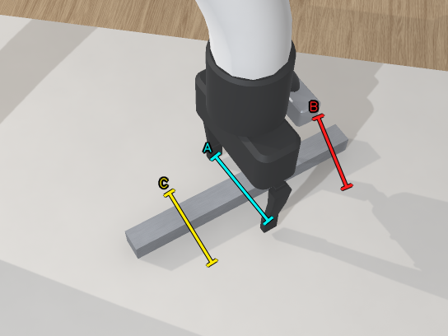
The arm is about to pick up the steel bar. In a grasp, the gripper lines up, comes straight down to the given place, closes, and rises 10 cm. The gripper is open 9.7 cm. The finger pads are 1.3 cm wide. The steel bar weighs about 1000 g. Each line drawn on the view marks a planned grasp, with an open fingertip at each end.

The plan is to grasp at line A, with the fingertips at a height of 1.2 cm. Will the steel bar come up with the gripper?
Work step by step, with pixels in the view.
Open fingertips: [215, 156] and [268, 220]
Way in: clear.
The fingers overlap it by 0.9 cm from their tips.
Width at the pads: 2.4 cm
Once gripped, the pads press on it head-on.
Weight: about 1000 g
Center of mass: [241, 188], 0.0 cm horizontally from the middle of where it's gripped
The pads can hold that.
Answer: Yes
